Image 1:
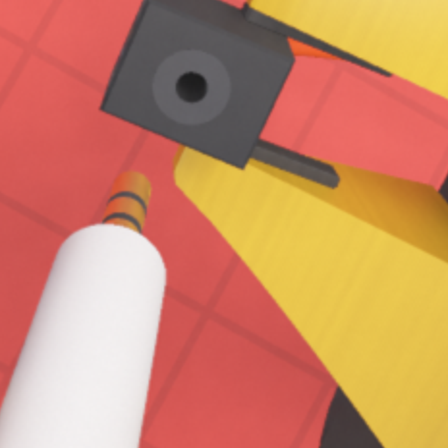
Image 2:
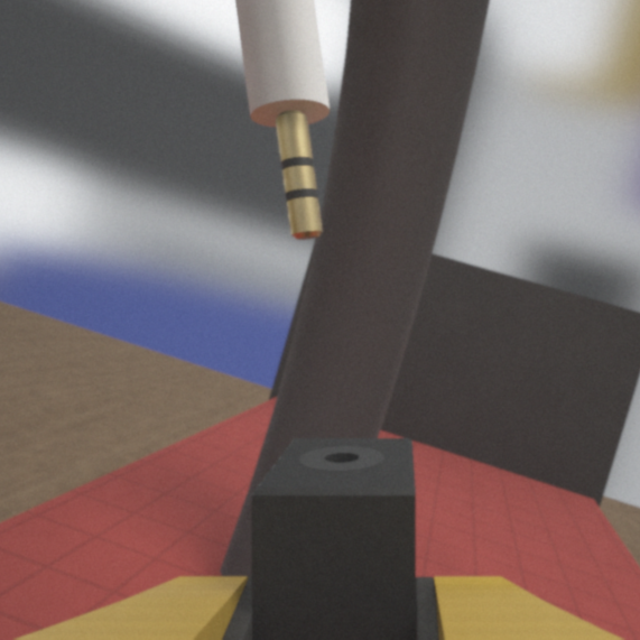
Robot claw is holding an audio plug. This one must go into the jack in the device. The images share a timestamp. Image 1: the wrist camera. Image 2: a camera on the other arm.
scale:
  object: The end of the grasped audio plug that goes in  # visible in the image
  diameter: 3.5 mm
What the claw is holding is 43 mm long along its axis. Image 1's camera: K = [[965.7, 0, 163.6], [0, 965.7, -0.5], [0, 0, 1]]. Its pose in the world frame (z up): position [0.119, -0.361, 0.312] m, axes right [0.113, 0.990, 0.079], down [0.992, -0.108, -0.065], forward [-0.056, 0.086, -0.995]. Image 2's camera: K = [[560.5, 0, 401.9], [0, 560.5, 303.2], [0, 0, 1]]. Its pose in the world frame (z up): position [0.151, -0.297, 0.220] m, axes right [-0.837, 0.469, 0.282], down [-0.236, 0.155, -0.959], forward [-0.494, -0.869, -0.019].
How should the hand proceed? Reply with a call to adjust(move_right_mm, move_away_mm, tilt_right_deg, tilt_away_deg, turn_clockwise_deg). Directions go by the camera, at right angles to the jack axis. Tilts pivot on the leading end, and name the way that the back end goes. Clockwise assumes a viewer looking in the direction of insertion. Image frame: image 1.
adjust(4.9, -2.9, 3, -7, 0)

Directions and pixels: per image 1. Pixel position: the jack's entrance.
(191, 87)

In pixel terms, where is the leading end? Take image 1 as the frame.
(132, 185)

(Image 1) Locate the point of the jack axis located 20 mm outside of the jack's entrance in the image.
(189, 147)

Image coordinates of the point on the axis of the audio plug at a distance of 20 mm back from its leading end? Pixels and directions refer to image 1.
(96, 322)

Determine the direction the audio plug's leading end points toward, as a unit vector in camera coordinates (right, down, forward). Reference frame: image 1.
[0.10, -0.31, 0.95]

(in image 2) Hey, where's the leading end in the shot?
(307, 238)

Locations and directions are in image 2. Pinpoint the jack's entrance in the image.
(342, 458)

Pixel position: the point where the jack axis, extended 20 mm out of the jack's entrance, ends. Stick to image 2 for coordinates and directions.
(341, 269)

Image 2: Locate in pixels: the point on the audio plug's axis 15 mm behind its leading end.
(289, 105)

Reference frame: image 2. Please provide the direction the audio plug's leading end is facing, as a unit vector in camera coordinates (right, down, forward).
[0.13, 0.99, 0.01]

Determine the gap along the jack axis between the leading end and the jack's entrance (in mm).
23.7

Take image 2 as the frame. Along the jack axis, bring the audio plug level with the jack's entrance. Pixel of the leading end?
(308, 448)

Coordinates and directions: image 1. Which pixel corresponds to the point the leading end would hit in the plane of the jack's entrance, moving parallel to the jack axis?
(146, 106)

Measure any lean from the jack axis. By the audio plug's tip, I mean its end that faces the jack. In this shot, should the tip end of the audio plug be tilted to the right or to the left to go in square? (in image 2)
It should be tilted to the left.

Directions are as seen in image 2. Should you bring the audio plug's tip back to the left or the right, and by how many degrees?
The left, 8°
